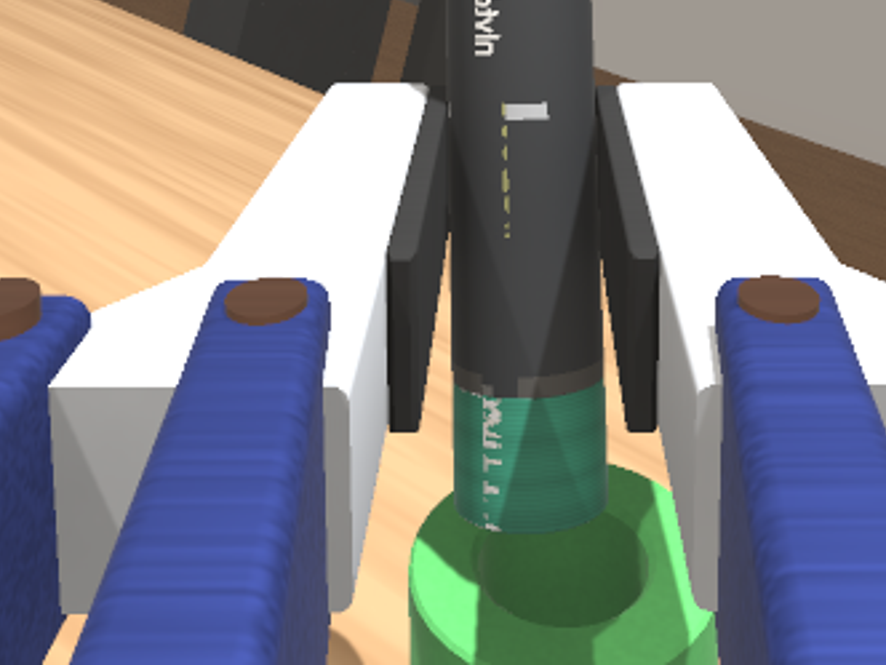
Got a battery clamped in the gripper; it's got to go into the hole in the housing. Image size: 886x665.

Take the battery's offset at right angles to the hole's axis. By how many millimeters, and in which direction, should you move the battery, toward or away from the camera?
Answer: 1.7 mm toward the camera
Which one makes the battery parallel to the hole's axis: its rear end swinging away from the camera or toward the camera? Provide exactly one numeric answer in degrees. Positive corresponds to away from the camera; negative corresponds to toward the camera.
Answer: -15
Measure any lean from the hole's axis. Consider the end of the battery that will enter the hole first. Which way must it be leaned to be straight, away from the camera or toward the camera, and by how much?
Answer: Away from the camera, 15°
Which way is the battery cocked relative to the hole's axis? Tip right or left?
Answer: Right
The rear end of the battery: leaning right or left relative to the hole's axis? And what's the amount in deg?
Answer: 2° left
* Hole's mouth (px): (563, 553)
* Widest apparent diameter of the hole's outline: 170 px
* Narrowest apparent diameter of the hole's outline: 124 px
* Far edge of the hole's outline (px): (562, 496)
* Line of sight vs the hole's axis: 51°
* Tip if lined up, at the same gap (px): (563, 515)
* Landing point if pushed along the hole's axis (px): (531, 540)
